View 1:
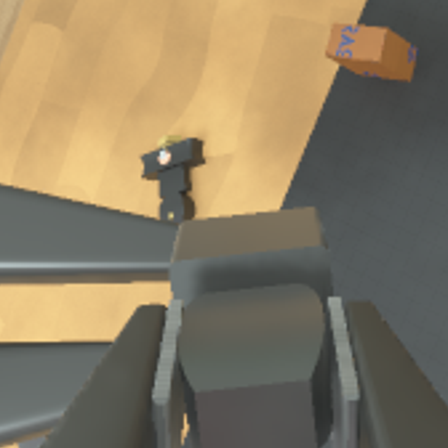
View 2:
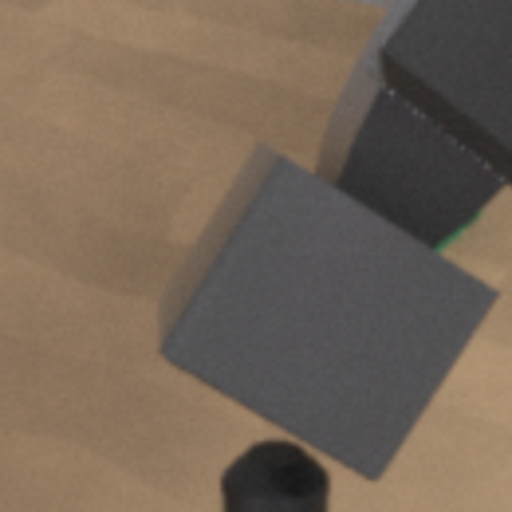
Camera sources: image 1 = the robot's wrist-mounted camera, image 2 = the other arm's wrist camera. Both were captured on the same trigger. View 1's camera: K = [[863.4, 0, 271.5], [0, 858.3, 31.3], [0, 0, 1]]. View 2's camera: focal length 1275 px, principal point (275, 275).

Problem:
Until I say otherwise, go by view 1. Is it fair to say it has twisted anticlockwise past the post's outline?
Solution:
Yes
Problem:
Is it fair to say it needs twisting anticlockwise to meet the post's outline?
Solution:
No
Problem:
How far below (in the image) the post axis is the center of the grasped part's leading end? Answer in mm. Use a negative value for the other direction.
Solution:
-1.4
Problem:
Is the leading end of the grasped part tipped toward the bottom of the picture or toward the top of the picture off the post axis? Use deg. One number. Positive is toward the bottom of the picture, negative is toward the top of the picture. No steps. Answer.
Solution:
-32
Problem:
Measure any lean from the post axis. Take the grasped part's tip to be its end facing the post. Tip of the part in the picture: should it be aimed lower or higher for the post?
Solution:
lower
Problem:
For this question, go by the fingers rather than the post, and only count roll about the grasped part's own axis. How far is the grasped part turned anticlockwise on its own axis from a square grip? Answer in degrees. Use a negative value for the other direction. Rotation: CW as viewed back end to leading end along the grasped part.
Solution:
6
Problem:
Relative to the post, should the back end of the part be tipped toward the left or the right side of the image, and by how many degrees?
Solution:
Toward the left side, 2 degrees
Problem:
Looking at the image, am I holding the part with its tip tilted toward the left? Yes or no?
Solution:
Yes
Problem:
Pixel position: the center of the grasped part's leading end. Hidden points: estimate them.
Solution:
(254, 269)
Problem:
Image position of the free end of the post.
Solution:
(250, 284)
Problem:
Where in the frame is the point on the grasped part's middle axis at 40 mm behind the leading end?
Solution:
(256, 406)
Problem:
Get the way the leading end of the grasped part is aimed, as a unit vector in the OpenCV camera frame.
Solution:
[-0.02, -0.13, 0.99]
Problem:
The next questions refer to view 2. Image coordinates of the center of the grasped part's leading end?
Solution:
(258, 385)
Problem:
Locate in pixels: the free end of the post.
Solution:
(275, 452)
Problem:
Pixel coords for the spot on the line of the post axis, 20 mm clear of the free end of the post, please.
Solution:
(275, 209)
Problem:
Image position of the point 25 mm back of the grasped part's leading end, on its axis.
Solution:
(422, 127)
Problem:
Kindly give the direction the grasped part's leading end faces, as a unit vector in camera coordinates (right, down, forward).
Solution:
[-0.53, 0.84, 0.08]
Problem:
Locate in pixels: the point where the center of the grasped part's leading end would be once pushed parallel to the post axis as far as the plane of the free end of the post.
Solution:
(258, 449)
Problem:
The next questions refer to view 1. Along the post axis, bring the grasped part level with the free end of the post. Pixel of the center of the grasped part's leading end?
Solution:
(256, 275)
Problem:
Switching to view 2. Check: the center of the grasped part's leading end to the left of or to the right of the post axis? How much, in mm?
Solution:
Left, 1.4 mm
